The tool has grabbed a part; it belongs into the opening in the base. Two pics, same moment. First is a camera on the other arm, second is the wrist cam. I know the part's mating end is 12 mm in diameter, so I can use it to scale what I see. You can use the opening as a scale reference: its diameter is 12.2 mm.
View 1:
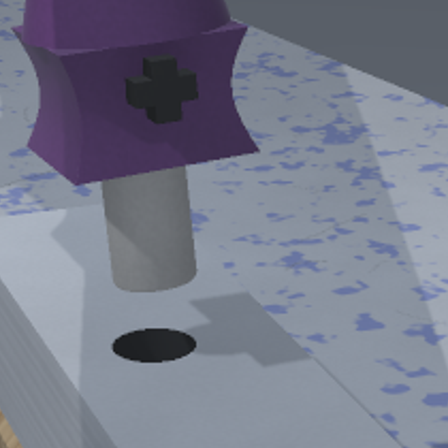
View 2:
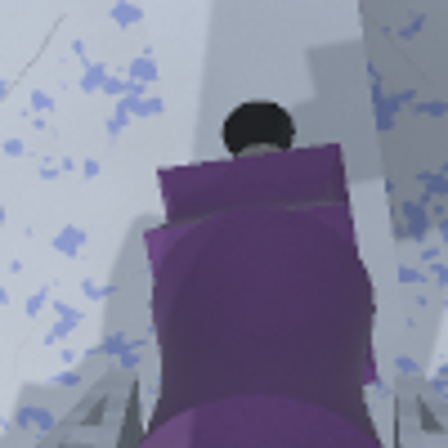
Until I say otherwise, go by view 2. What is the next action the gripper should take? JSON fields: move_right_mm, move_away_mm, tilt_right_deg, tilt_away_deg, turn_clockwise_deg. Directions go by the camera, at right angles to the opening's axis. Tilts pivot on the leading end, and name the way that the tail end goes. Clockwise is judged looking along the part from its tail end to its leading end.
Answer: {"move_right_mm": 0.1, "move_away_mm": -1.8, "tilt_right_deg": 4, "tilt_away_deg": 5, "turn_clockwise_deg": 0}
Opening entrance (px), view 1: (154, 345)
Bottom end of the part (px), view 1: (155, 279)
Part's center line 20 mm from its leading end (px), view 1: (139, 143)
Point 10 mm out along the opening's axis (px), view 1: (152, 281)
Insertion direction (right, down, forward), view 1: [-0.02, 0.94, 0.33]
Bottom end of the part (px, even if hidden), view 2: (263, 177)
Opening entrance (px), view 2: (258, 132)
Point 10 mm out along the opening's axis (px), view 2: (262, 163)
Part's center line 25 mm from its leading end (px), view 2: (263, 260)
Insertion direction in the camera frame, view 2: [-0.04, -0.35, 0.94]
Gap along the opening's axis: 11.0 mm
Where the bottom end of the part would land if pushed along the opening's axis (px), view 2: (259, 142)
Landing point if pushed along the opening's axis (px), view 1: (156, 350)
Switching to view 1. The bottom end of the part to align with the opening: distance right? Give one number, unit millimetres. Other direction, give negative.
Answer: -0.4
